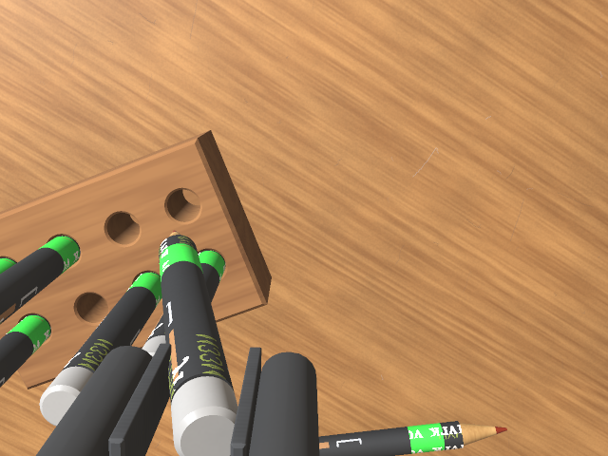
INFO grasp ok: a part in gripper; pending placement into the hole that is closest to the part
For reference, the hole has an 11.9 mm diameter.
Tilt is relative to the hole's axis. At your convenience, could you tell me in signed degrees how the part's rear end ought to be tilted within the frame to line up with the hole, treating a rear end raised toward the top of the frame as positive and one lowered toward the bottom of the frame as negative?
+3°
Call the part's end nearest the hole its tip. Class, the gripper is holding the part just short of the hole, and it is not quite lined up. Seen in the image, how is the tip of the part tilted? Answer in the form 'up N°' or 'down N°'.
up 3°
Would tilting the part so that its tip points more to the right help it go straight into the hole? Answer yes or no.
yes
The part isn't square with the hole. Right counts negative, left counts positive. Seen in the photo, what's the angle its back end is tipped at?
-15°
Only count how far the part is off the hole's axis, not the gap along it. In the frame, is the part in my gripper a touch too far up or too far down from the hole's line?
down
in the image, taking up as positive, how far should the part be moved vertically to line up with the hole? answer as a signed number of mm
+5.6 mm
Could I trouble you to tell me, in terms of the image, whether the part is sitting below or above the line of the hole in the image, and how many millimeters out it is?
Below, 5.6 mm
